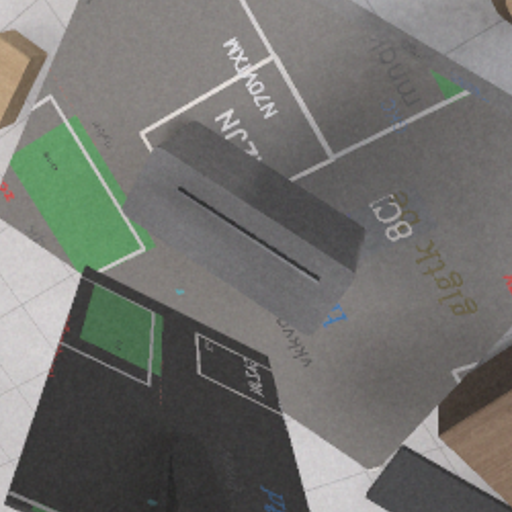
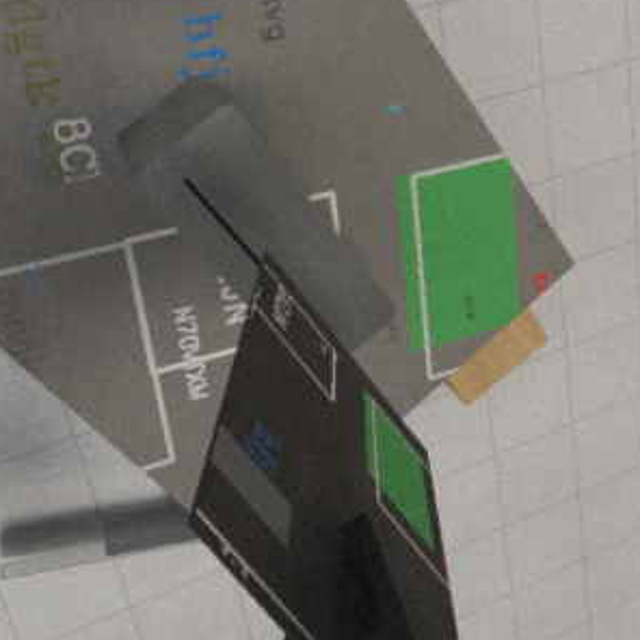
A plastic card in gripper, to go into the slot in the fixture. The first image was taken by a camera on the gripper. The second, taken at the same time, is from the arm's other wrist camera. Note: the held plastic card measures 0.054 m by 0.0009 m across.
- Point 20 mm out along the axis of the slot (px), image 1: [230, 259]
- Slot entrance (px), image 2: [254, 259]
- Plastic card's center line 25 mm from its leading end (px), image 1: [178, 360]
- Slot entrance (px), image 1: [247, 233]
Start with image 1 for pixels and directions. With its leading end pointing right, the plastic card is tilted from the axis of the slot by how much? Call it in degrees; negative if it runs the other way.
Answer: -20
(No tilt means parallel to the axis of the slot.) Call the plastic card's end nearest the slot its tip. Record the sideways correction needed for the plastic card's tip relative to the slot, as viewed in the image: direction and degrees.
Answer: Right, 20°
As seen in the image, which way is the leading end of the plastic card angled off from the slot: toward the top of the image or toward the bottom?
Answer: bottom
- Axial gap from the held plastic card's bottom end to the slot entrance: 51.6 mm
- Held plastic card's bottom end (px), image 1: [177, 312]
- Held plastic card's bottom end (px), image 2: [348, 354]
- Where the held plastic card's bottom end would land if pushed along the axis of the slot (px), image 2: [275, 260]
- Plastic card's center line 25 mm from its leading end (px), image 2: [348, 417]
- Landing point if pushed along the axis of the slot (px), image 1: [231, 235]
